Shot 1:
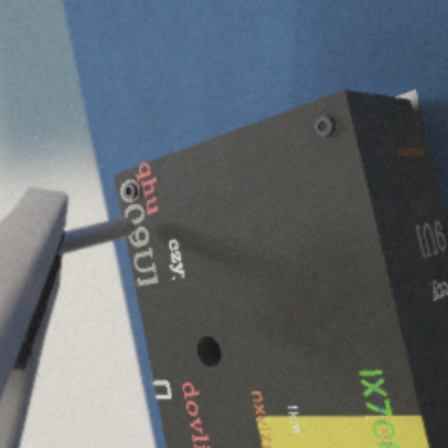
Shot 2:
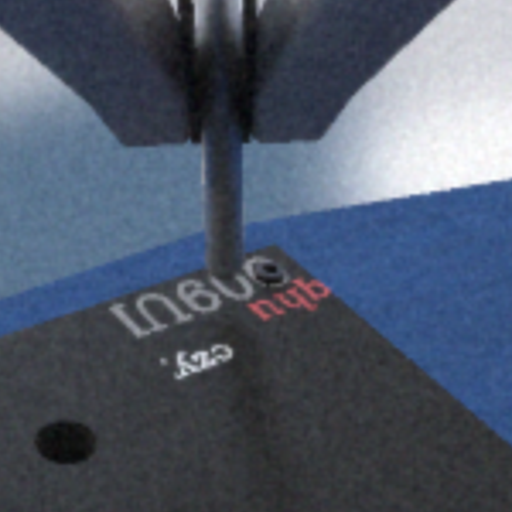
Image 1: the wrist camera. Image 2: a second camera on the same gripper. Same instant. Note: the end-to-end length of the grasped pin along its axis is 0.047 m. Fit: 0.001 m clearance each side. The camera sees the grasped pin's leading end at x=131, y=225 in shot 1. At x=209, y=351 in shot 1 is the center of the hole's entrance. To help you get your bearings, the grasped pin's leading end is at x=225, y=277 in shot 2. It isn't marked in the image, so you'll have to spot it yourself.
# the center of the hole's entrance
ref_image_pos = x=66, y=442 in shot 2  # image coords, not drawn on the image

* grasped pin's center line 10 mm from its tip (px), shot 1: x=97, y=234
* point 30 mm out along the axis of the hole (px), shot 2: x=80, y=219
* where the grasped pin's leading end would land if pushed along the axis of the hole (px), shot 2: x=221, y=296
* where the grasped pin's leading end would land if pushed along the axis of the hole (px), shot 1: x=140, y=224
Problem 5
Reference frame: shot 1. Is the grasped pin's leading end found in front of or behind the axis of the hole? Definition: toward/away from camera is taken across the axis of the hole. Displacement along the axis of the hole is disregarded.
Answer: behind
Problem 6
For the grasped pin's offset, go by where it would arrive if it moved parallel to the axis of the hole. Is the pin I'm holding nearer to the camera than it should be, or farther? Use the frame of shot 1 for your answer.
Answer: It's farther than it should be.
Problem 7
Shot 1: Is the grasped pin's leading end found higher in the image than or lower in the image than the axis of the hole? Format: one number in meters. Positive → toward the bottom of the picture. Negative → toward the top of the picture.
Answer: -0.0322
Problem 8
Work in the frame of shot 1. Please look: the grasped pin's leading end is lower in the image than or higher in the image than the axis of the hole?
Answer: higher
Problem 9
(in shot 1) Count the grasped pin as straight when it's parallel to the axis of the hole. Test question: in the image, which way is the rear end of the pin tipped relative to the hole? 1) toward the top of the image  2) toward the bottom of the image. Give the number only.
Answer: 2
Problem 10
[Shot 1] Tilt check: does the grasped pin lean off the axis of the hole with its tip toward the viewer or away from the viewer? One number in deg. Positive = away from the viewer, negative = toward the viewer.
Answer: -8
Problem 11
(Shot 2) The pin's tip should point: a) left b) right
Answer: a
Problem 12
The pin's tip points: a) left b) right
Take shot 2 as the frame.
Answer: b
